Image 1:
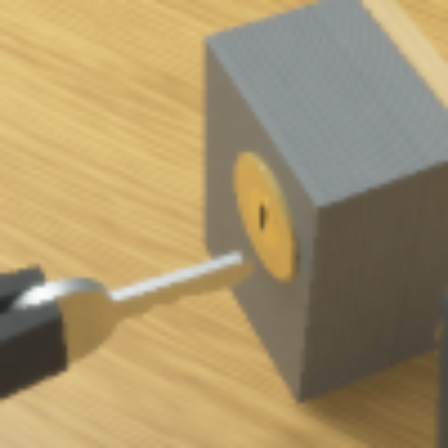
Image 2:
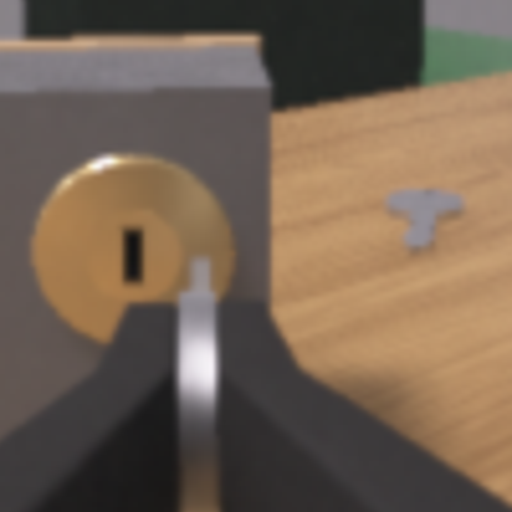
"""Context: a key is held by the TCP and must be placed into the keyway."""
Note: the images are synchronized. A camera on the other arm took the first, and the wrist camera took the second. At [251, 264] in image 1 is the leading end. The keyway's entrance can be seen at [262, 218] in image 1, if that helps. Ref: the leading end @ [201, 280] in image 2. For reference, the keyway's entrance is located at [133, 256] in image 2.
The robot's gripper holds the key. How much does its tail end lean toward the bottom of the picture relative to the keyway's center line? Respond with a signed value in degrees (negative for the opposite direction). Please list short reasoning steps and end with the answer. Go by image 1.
Leading end at [251, 264]
30 mm back along its center line: [122, 305]
If it were straight, that would be at [123, 310]
The difference has a component of 4.6 px toward the top of the picture
At about 4.7 px/mm, that's 4.6 / 4.7 = 1.0 mm
Its tail end leans asin(1.0 / 30) = 2° that way, so its leading end points toward the bottom of the picture
=> -2

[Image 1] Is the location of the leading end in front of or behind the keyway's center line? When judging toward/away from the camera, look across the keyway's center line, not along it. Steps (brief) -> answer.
Image 1: leading end at [251, 264], keyway at [262, 218]
Image 2: leading end at [201, 280], keyway at [133, 256]
Let g be the gap along the axis, d the offset away from image 1's camera, and s the offset downward in image 1
s ≈ 8.8 mm
In image 1 it looks 5.6 mm out along the axis: 0.95 g + 0.3 d = 5.6
In image 2 it looks 2.1 mm out along the axis: 0.33 g + 0.85 d + 0.41 s = 2.1
Solving: g = 7.4 mm, d = -4.6 mm
=> in front

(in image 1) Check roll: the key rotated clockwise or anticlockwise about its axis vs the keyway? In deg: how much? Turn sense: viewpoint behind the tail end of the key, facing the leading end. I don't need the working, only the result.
0°
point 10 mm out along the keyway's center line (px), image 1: [221, 232]
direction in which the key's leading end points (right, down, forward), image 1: [0.92, -0.25, 0.31]
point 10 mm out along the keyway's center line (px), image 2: [129, 279]
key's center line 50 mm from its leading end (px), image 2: [199, 437]
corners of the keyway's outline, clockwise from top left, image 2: [121, 227], [142, 226], [144, 284], [123, 285]
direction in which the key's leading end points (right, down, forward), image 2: [0.01, -0.15, 0.99]
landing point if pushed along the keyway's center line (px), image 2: [200, 262]
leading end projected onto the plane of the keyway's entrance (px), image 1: [282, 253]
